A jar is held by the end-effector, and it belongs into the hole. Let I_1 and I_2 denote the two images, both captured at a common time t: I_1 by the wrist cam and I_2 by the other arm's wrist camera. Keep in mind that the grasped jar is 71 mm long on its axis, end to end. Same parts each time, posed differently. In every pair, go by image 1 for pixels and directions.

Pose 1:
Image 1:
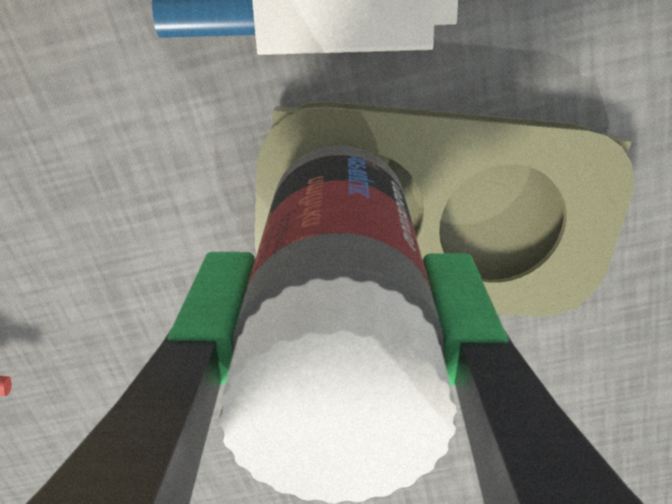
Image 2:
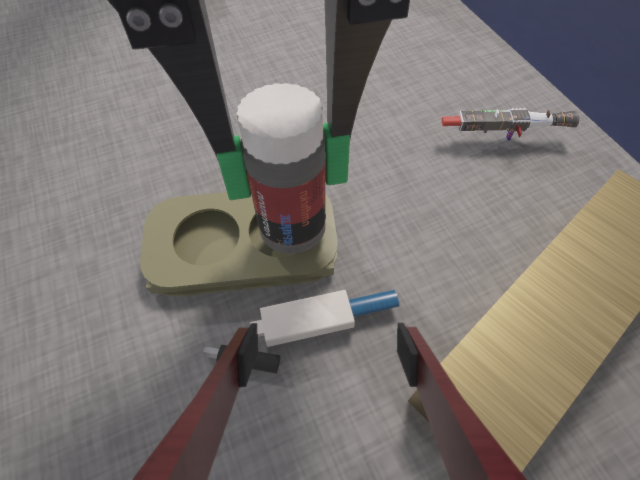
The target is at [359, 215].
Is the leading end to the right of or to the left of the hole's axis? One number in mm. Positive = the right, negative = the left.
-4.9
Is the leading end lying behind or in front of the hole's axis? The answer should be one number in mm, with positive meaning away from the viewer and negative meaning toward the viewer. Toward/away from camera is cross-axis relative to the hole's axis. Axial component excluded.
-4.4
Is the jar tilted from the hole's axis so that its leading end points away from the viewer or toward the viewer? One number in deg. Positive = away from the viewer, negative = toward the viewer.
-4
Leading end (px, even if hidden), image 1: [339, 206]

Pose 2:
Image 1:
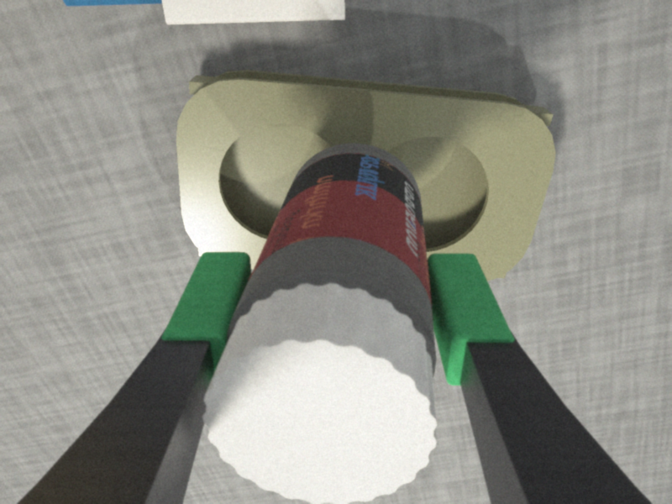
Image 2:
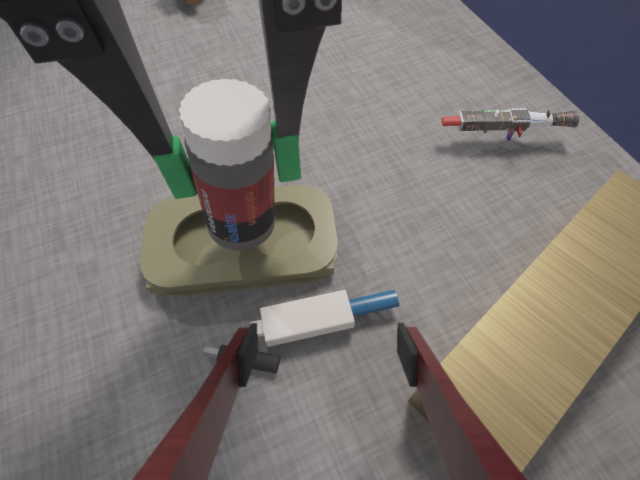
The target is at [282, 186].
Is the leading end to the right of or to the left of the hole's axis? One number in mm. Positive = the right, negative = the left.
18.7
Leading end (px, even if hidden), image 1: [355, 204]

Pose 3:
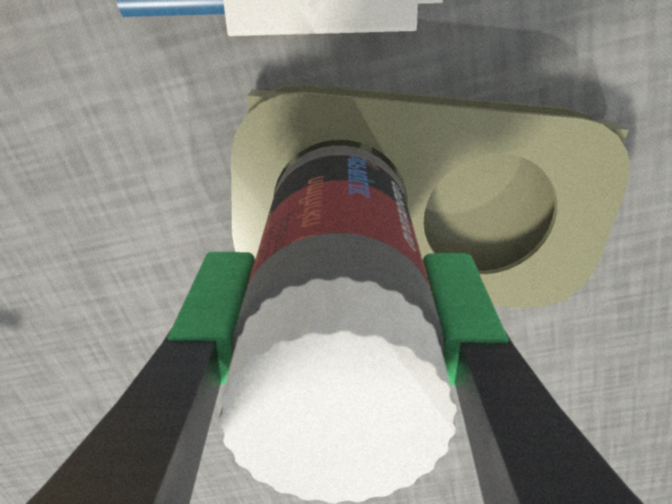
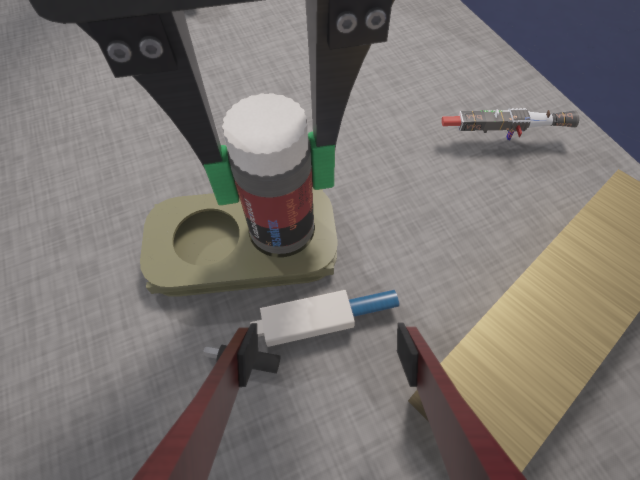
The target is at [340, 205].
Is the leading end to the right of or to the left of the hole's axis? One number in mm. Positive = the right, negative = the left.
-0.2
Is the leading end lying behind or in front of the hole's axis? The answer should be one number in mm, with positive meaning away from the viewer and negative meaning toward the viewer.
0.3
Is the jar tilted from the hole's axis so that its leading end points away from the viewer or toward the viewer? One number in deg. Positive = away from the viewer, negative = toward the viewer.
0
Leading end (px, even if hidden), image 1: [339, 206]

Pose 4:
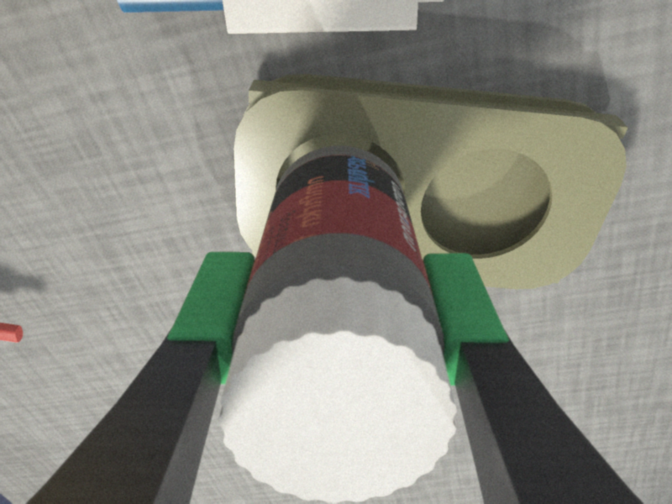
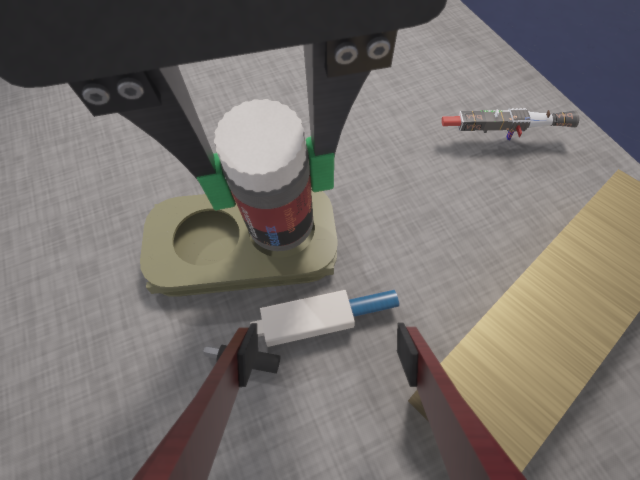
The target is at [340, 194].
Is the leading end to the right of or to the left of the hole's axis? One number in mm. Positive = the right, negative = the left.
0.0
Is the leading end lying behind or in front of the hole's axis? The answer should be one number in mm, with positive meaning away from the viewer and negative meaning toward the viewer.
0.0
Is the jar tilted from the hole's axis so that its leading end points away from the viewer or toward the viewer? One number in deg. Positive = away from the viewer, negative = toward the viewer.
9
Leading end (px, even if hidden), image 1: [339, 206]
